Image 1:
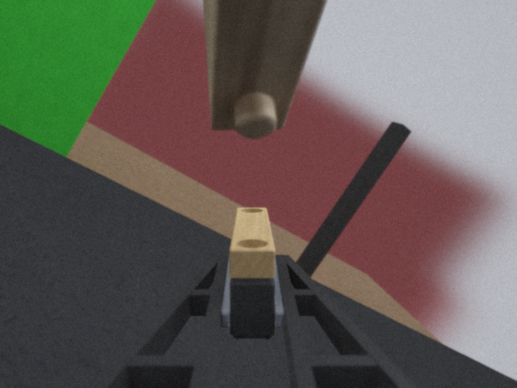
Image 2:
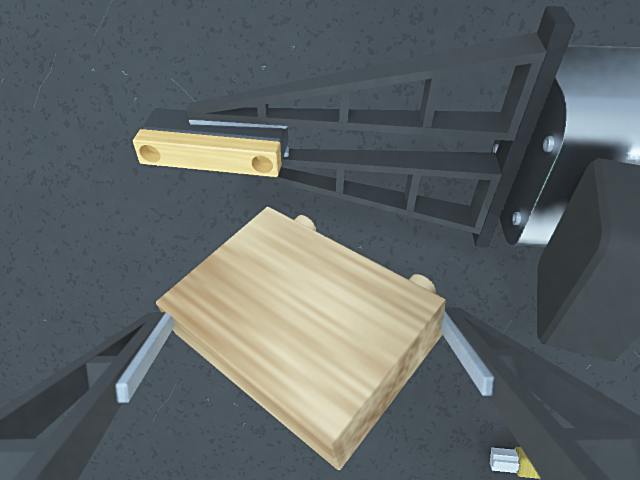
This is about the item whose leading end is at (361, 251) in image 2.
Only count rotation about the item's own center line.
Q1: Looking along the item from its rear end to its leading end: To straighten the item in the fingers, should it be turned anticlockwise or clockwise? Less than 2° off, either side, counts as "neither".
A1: clockwise
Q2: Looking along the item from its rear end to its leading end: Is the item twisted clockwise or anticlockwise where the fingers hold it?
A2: anticlockwise
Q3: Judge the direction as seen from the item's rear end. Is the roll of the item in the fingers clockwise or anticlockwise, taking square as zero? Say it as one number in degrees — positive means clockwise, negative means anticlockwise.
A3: -12
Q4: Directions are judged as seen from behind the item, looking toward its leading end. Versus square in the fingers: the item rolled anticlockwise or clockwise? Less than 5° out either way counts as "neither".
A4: anticlockwise
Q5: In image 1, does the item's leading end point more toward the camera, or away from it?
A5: toward
